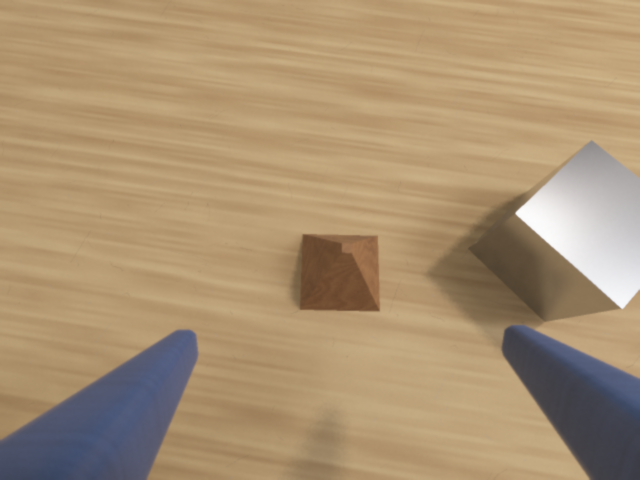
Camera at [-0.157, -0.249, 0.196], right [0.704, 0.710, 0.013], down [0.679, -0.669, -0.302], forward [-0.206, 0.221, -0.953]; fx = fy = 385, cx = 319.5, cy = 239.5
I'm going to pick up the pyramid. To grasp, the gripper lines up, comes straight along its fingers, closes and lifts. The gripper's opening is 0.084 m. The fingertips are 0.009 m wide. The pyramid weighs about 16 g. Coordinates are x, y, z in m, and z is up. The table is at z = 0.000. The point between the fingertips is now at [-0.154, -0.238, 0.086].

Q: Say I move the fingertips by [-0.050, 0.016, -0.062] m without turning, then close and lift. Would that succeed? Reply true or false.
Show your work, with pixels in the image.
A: Open fingertips: [194, 244] and [375, 243]
Their height above the table: 0.024 m
Way in: clear.
The fingers overlap it by 0.022 m from their tips.
Width at the pads: 0.020 m
Once gripped, the pads press on it about 25° from head-on.
Weight: about 16 g
Center of mass: [341, 266]
The pads can hold that.
Answer: true

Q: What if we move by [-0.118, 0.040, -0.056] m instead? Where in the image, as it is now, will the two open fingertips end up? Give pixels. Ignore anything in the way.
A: [140, 116] and [309, 115]

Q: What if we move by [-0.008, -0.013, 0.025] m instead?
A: [88, 354] and [490, 348]
